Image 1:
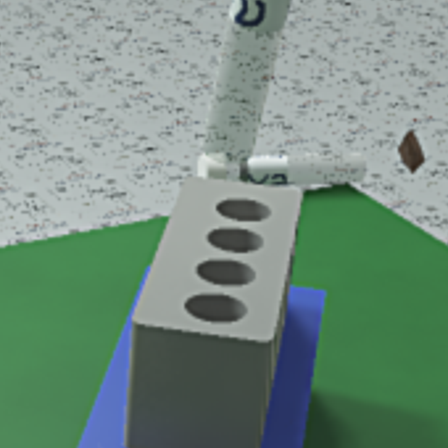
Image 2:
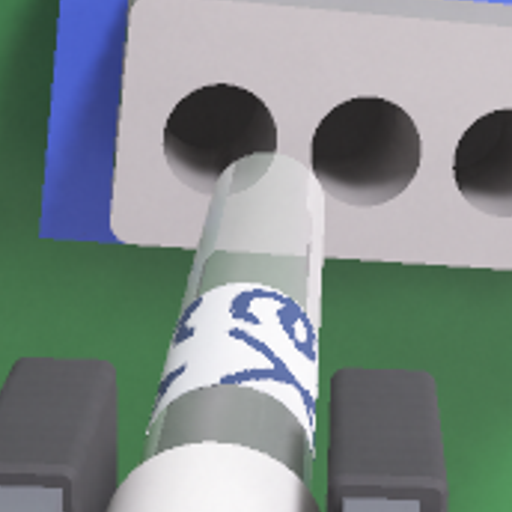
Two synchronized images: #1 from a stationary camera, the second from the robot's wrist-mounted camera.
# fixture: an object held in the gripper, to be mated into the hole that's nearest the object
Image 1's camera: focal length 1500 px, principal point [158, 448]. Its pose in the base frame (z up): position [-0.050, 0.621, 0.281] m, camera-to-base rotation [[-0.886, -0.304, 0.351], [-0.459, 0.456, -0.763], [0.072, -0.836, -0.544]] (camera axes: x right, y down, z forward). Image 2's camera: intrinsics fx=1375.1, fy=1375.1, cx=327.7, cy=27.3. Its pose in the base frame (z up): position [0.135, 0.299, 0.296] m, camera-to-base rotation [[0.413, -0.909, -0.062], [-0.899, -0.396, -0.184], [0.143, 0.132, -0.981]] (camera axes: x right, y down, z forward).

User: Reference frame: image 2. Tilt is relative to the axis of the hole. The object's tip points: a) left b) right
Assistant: b
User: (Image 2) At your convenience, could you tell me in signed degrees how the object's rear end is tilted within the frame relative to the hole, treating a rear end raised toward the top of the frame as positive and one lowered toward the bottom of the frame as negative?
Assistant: -6.4°
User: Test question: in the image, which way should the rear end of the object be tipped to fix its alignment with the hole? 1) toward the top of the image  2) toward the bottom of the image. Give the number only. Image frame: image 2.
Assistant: 1
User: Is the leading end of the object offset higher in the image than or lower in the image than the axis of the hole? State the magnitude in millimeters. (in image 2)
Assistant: Higher, 1.7 mm
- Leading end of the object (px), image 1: [225, 151]
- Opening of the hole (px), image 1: [216, 307]
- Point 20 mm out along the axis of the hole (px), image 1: [222, 244]
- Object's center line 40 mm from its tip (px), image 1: [257, 16]
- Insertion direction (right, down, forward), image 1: [-0.07, 0.84, 0.54]
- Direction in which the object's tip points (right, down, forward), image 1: [-0.17, 0.73, 0.67]
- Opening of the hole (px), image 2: [220, 140]
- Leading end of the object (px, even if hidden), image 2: [268, 203]
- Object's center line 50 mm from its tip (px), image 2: [236, 406]
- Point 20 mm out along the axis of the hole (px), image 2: [229, 169]
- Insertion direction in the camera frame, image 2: [-0.14, -0.13, 0.98]
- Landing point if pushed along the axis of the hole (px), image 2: [239, 129]
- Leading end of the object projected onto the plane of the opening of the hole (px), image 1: [210, 302]
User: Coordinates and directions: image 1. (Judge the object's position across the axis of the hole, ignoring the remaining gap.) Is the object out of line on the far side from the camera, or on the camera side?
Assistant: On the far side from the camera, 2.9 mm.
